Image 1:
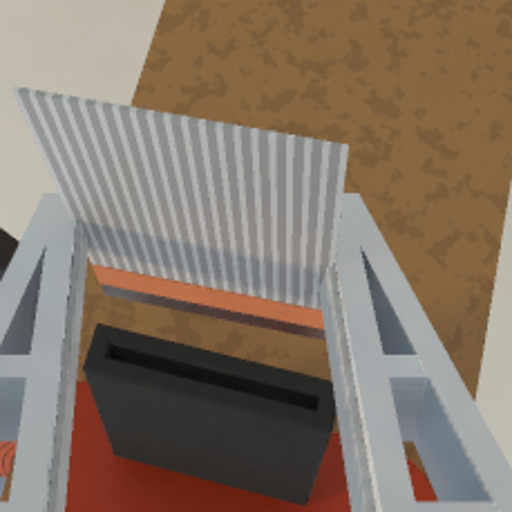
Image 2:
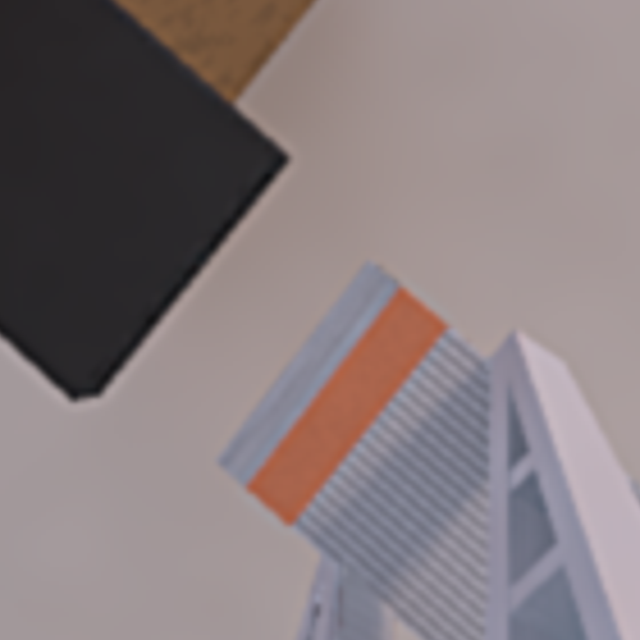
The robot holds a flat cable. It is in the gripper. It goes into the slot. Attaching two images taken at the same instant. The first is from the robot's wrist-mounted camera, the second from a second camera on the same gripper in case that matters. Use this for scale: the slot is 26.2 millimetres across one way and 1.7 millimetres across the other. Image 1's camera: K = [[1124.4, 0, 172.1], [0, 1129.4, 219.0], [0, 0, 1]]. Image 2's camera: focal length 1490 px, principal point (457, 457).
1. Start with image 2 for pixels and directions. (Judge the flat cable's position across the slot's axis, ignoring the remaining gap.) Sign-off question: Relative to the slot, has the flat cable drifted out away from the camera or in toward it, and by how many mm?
Out away from the camera, 3 mm
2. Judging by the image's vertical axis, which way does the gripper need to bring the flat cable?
Down
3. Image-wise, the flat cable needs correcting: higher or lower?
Lower
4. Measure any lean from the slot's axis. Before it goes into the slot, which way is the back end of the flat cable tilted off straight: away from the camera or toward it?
The back end is tilted 3.9° toward the camera.
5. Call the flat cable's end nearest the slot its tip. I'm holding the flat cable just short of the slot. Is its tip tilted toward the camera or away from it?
Away from the camera.
